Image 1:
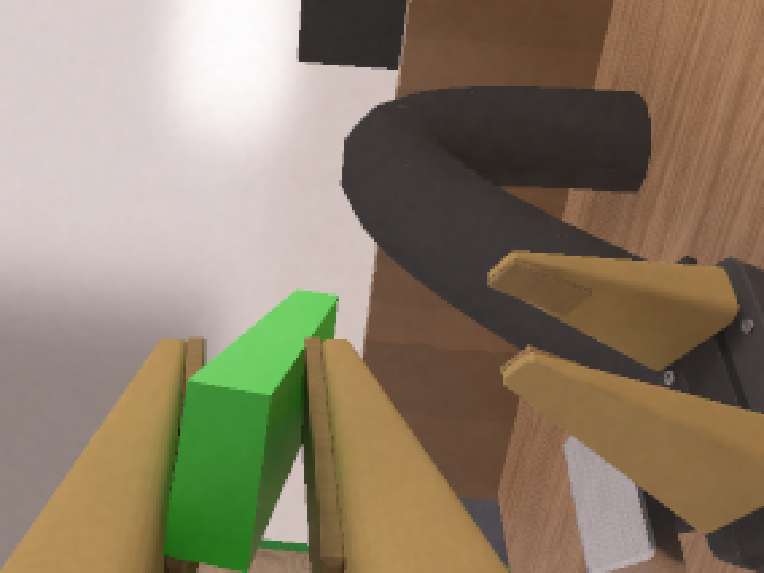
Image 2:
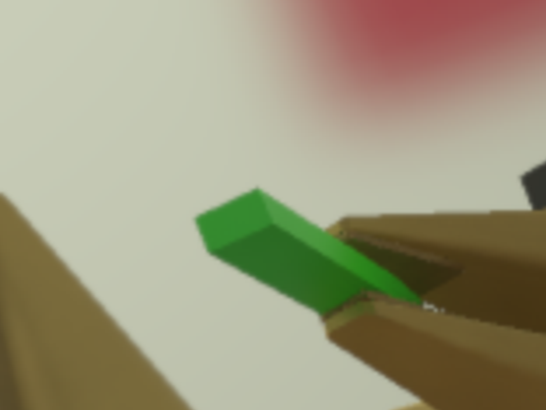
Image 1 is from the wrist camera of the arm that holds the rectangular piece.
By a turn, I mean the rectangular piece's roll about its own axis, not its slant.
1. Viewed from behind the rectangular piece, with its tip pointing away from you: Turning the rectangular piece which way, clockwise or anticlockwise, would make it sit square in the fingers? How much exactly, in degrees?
8 degrees anticlockwise
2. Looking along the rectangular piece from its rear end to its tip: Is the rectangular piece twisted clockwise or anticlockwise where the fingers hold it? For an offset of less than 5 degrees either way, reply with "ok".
clockwise
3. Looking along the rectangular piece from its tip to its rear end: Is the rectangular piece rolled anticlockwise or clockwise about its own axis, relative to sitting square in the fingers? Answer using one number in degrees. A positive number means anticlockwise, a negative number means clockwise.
8
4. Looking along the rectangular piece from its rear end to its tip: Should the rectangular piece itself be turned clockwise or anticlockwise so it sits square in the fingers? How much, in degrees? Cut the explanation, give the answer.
8 degrees anticlockwise
